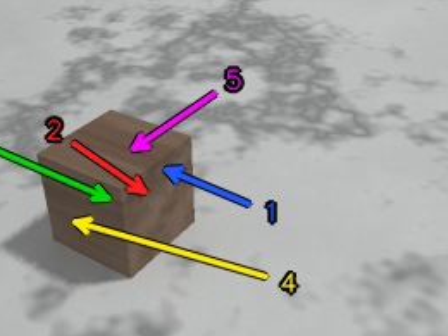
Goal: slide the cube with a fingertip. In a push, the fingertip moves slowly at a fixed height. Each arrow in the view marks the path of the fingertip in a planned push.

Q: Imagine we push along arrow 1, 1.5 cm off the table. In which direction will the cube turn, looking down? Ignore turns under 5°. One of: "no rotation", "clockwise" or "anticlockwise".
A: anticlockwise
